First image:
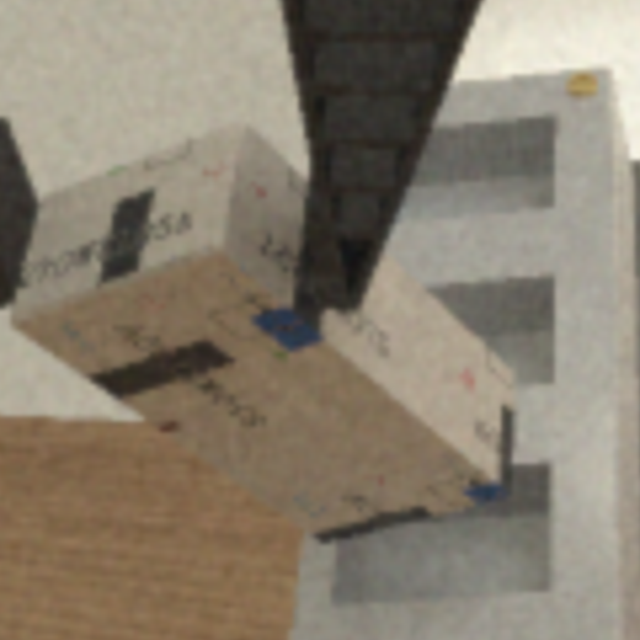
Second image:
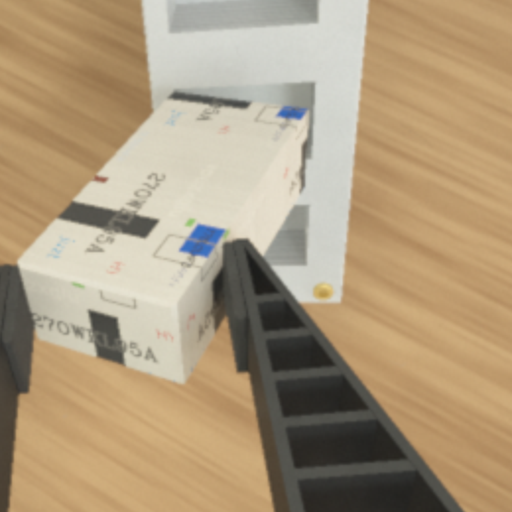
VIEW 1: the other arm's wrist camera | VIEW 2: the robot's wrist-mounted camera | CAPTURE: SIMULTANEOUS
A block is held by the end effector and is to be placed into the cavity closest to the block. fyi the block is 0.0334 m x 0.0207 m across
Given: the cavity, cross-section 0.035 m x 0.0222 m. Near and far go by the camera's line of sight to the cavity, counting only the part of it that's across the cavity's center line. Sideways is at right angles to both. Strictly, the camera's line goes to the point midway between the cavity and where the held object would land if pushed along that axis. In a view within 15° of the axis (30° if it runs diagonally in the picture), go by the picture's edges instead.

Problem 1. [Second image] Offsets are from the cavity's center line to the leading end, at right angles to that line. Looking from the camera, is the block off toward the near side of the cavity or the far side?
Near side

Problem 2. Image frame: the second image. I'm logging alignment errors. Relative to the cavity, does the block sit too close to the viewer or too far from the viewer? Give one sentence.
It sits too close to the viewer.

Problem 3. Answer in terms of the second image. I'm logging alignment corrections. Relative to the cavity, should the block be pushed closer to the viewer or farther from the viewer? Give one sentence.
It should be pushed farther from the viewer.

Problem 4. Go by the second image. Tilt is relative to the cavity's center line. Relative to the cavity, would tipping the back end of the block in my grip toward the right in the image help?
Yes

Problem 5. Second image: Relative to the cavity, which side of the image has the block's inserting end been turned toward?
Right

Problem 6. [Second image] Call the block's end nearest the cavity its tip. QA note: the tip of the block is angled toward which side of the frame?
Right
